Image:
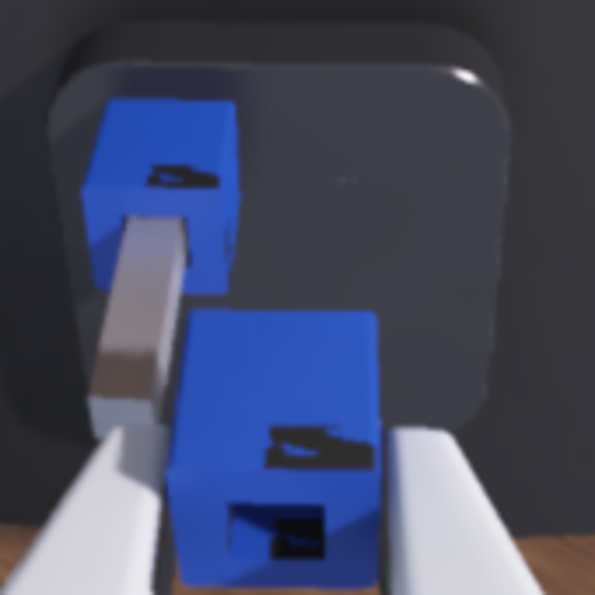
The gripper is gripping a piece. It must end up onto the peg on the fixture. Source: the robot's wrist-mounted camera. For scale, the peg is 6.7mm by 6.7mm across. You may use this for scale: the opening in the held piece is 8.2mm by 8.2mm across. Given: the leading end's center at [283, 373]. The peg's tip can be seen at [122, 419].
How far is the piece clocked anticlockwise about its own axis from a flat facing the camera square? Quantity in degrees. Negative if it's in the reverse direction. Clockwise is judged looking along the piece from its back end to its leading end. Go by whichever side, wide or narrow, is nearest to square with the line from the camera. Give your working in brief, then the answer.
Across its leading end, its midline runs from [192, 371] to [374, 373]
Square to the camera, that would run from [192, 368] to [373, 377]
So it's rolled about 3° anticlockwise
=> 3

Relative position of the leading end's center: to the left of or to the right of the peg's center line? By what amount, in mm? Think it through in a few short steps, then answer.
Leading end at [283, 373], peg at [122, 419]
Gap along the axis ≈ 6.1 mm
Pushed straight on, it lands at [285, 329]
Its miss has a component of 150.4 px to the right
Scale that way ≈ 9.81 px/mm
Offset = 150.4 / 9.81 = 15.3 mm
=> 15.3 mm right

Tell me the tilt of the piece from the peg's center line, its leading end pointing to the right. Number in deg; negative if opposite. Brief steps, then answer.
Leading end at [283, 373]
10 mm back along its center line: [279, 451]
If it were straight, that would be at [278, 451]
The difference has a component of 1.1 px to the right
At about 11.24 px/mm, that's 1.1 / 11.24 = 0.1 mm
Its back end leans asin(0.1 / 10) = 1° that way, so its leading end points to the left
=> -1

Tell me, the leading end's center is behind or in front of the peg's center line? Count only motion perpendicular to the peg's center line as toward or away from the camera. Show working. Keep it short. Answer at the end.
Leading end at [283, 373], peg at [122, 419]
Gap along the axis ≈ 6.1 mm
Pushed straight on, it lands at [285, 329]
Its miss has a component of 111.3 px toward the viewer
Scale that way ≈ 6.55 px/mm
Offset = 111.3 / 6.55 = 17.0 mm
=> in front
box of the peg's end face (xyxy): [88, 397, 156, 441]
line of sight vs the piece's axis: 46°
